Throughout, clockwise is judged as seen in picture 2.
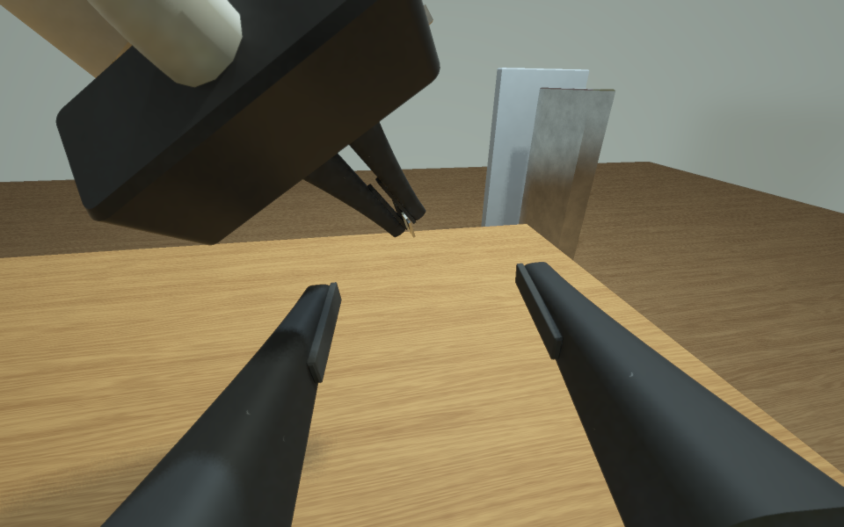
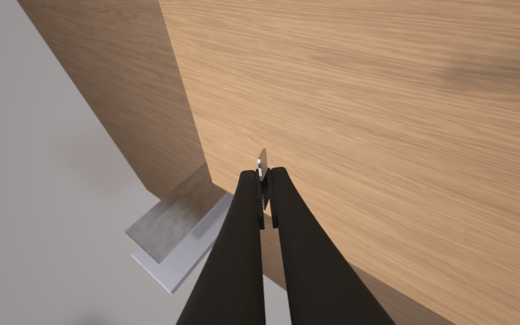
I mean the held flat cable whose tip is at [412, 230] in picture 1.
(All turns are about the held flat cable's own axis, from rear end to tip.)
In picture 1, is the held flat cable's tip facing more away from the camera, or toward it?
toward
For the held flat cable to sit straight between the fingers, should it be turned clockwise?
no
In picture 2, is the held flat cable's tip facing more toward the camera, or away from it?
toward
